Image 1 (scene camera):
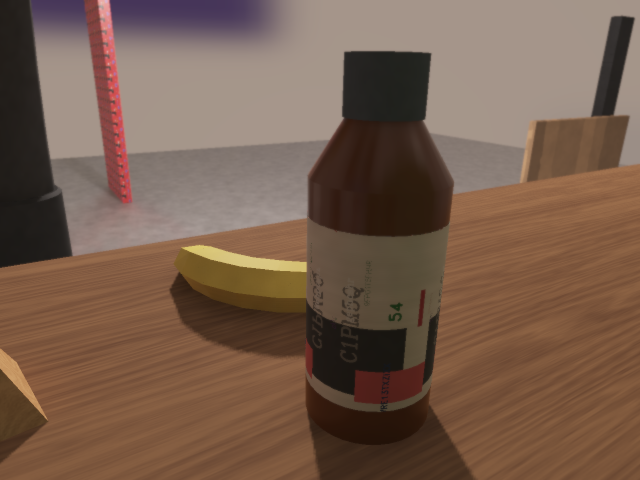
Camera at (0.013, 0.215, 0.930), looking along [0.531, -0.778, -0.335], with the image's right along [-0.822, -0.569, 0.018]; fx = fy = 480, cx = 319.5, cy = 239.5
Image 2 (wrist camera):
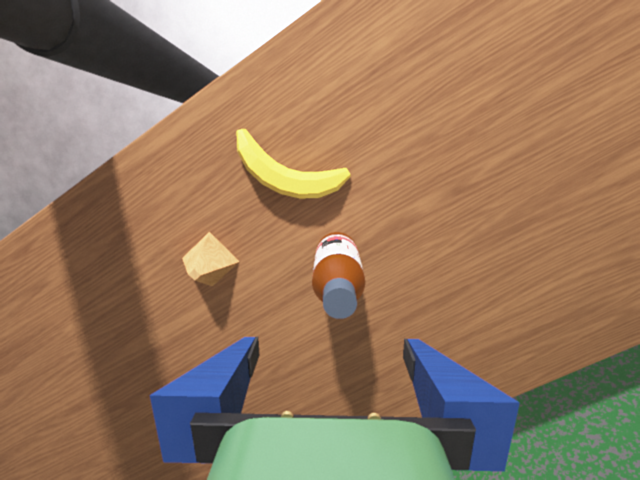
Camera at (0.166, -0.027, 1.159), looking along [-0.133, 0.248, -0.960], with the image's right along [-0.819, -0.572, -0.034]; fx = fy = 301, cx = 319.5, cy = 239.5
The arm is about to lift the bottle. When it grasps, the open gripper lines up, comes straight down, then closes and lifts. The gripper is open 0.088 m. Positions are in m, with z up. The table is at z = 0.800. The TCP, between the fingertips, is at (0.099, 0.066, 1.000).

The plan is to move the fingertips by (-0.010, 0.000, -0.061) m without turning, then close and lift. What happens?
The fingers miss it, and close on air.

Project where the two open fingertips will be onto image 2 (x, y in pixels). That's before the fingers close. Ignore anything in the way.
(286, 306) and (395, 306)

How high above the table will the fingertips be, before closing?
0.139 m
